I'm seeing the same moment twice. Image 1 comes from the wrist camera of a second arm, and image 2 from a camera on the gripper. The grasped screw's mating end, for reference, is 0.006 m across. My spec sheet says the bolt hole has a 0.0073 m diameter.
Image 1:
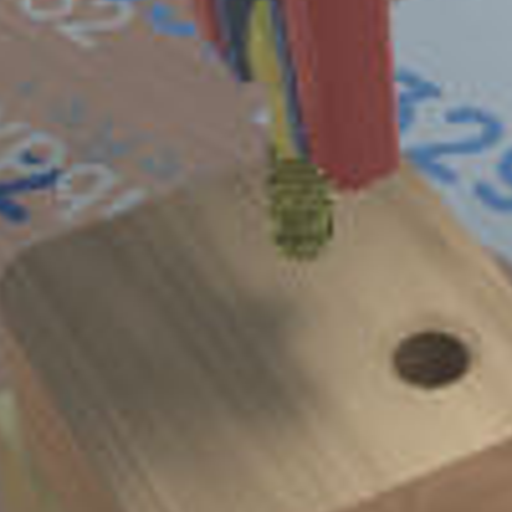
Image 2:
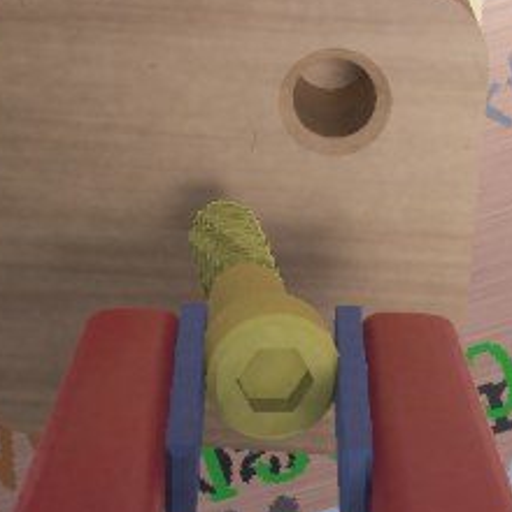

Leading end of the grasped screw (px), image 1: (300, 238)
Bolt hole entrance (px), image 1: (430, 350)
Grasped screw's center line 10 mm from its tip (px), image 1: (301, 167)
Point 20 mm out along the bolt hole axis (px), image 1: (425, 194)
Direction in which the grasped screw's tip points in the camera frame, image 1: [-0.07, 0.57, 0.82]
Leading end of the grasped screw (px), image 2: (224, 233)
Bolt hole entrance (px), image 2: (335, 102)
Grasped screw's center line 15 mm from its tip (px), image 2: (248, 301)
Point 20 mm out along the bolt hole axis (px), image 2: (341, 174)
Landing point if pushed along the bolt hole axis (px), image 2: (228, 188)
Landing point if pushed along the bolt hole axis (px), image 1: (307, 324)

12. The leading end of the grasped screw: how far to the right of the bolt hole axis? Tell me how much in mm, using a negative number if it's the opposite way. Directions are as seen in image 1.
-11.5

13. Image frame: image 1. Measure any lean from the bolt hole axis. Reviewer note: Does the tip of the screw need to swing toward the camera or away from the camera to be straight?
The tip needs to swing 7° toward the camera.

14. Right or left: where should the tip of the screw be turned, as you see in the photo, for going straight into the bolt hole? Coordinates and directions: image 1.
right

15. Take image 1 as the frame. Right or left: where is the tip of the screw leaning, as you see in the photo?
left

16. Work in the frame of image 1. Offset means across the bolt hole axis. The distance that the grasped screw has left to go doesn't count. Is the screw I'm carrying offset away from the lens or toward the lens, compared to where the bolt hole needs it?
It's offset away from the lens.

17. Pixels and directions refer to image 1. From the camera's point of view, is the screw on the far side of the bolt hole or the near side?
The far side

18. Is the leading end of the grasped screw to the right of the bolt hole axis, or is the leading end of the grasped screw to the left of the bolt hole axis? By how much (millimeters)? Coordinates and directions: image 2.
9.3 mm left

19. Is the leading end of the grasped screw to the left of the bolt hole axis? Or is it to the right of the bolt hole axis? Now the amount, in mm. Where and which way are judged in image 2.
9.3 mm left

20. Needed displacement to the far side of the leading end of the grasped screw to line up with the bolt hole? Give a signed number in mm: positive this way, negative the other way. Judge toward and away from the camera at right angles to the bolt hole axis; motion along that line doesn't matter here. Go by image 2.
-7.9

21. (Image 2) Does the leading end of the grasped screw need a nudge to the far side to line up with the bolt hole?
No
